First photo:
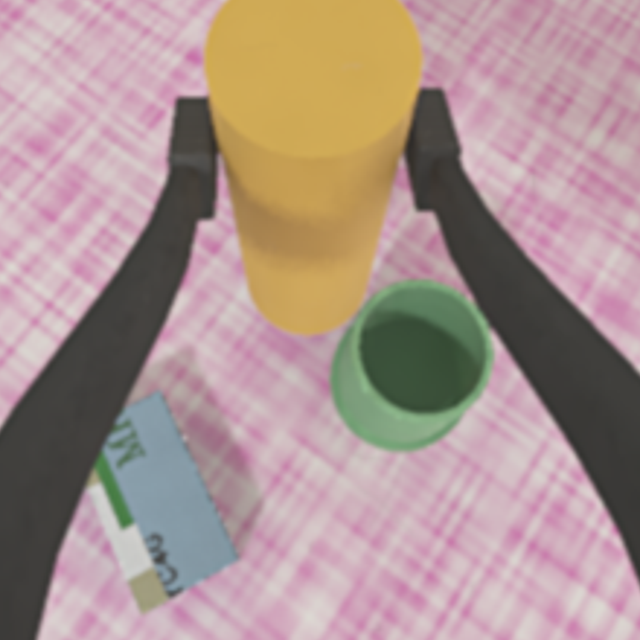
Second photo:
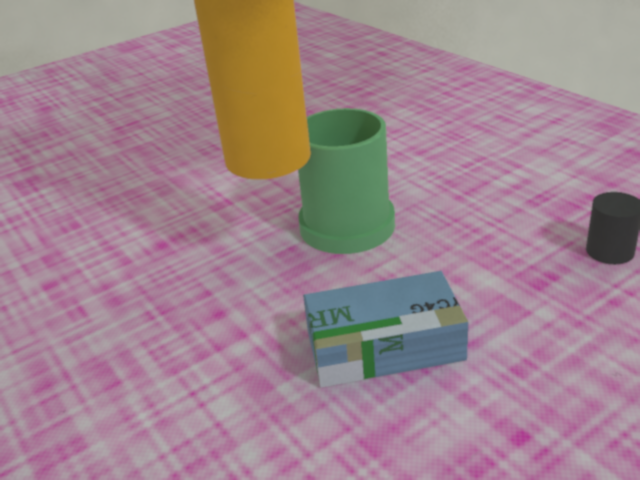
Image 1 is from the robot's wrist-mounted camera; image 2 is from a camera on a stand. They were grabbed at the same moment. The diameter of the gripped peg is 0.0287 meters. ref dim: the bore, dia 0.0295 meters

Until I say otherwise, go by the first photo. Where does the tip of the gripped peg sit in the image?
(307, 274)
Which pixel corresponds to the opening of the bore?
(422, 348)
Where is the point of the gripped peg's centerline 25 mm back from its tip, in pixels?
(308, 243)
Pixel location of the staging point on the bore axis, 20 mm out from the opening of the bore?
(437, 329)
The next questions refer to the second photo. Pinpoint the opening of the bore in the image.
(339, 127)
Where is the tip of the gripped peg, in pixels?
(267, 156)
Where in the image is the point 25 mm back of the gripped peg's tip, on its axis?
(257, 87)
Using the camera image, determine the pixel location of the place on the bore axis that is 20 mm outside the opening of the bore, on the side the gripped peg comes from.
(335, 73)
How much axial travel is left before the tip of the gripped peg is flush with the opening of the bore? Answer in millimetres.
1 mm
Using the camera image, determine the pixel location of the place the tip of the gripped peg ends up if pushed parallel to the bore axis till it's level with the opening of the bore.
(267, 158)
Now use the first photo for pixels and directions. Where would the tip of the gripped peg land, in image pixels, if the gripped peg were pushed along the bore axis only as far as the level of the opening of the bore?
(307, 275)
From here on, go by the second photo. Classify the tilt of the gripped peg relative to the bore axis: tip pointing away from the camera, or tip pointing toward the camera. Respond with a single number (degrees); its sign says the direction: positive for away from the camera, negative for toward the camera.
2
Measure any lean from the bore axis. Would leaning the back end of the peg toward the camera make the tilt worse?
Yes
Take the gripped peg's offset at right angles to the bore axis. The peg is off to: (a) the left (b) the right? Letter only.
a
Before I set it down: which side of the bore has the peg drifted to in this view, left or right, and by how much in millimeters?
Left, 26 millimeters
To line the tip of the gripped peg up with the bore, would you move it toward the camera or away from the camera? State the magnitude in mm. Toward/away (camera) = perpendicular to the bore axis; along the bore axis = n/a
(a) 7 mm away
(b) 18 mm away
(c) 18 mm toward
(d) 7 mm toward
b
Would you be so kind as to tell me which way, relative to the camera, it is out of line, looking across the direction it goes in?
Toward the camera
